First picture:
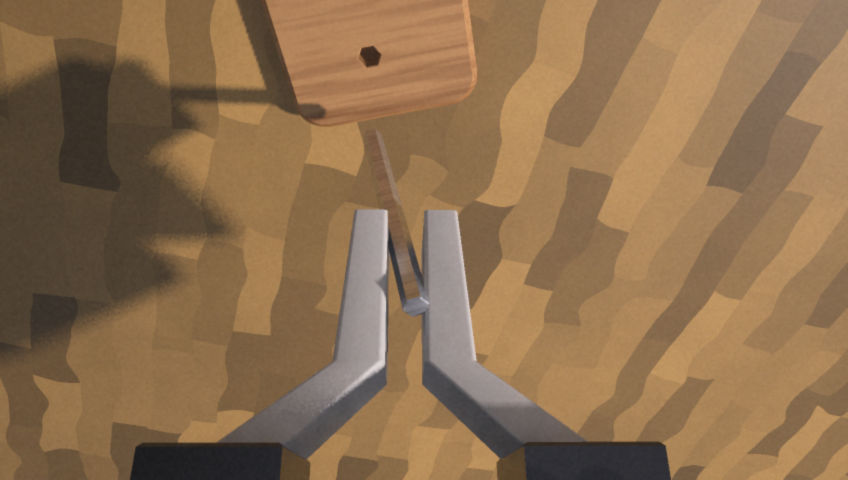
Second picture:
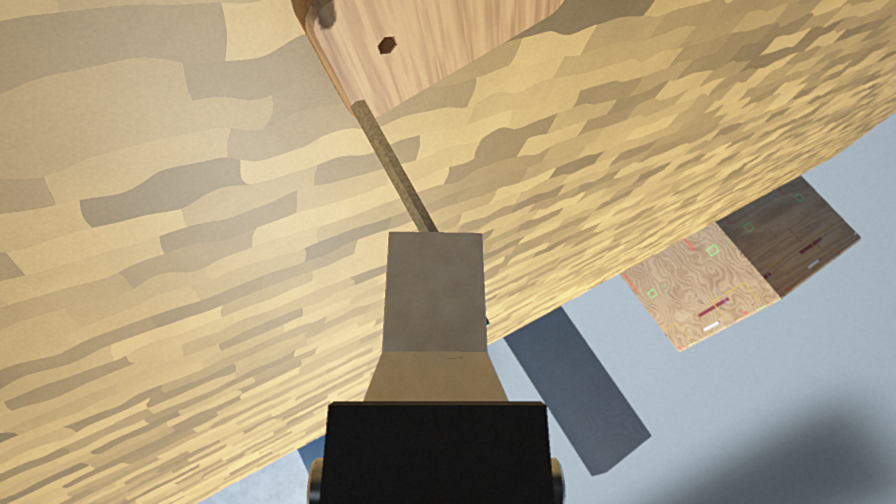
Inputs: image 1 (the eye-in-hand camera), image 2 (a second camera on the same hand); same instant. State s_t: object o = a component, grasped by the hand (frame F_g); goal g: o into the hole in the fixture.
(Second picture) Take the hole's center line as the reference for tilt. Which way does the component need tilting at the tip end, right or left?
Left
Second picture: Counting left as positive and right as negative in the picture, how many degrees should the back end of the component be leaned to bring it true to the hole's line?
-4°
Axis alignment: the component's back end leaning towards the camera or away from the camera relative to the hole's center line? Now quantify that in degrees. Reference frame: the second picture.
away, 7 deg
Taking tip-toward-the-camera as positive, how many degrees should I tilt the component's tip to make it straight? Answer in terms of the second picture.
-7 degrees
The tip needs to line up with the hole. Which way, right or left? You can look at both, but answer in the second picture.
right
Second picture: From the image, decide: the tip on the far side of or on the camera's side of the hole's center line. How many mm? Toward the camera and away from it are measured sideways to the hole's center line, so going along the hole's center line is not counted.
camera's side, 4 mm
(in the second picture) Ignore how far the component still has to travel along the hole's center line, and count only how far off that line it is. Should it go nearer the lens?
No
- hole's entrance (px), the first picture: [369, 57]
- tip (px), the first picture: [372, 136]
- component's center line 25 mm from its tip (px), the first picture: [389, 204]
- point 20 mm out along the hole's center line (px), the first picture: [365, 95]
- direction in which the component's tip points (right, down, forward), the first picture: [-0.18, -0.59, 0.79]
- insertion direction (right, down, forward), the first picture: [-0.04, -0.58, 0.82]
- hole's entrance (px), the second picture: [387, 45]
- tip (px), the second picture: [358, 104]
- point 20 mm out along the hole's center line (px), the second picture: [434, 112]
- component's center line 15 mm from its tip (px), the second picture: [392, 166]
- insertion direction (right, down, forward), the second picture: [-0.51, -0.80, 0.31]
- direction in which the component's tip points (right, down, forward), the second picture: [-0.48, -0.86, 0.18]
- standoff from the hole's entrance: 11 mm
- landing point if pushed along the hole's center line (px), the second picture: [334, 68]
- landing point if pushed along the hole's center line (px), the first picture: [373, 114]
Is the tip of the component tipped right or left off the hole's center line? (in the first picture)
left
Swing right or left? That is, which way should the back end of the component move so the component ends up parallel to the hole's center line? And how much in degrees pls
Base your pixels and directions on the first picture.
left, 8 deg
